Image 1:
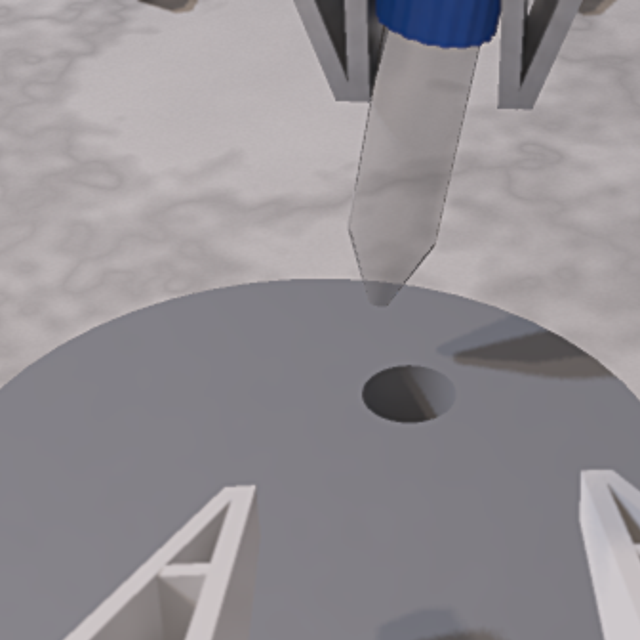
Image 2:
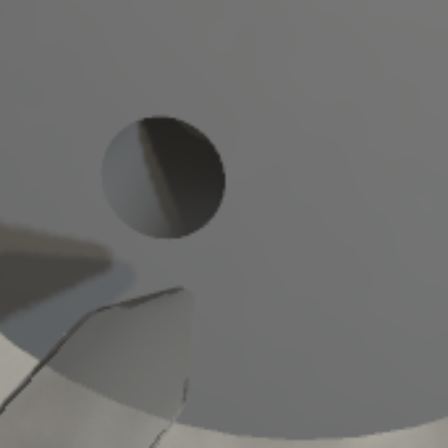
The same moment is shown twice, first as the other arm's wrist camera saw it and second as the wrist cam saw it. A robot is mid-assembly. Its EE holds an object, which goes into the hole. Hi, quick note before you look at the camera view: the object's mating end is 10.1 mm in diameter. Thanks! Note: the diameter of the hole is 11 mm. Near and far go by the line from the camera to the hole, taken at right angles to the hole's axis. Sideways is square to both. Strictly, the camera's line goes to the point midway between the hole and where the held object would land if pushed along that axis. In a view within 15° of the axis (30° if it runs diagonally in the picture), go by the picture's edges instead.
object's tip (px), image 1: (378, 300)
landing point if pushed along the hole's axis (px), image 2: (210, 244)
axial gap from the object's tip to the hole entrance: 8.7 mm
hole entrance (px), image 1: (409, 393)

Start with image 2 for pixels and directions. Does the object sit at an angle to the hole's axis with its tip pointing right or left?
right

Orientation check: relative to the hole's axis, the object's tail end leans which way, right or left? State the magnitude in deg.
left, 8°

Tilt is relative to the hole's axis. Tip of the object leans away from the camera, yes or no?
No

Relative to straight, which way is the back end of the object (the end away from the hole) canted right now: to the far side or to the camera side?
Far side
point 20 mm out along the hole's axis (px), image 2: (77, 311)
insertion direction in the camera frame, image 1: [0.01, 0.74, 0.67]
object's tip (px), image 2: (181, 301)
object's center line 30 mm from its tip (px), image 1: (427, 56)
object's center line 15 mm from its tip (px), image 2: (80, 425)
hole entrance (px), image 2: (163, 178)
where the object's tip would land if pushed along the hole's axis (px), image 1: (379, 362)

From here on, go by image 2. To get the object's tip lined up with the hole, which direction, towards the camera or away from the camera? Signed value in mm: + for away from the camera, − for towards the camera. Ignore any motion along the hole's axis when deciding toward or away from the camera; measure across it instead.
-3.0

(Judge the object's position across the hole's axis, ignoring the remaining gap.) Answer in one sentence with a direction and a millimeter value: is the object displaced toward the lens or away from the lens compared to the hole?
It is displaced 3.0 mm away from the lens.
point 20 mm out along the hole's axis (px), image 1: (409, 244)

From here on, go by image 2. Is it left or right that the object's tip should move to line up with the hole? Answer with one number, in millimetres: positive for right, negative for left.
-6.4

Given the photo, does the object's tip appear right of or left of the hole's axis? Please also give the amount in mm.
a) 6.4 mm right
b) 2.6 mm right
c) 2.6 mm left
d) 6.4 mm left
a
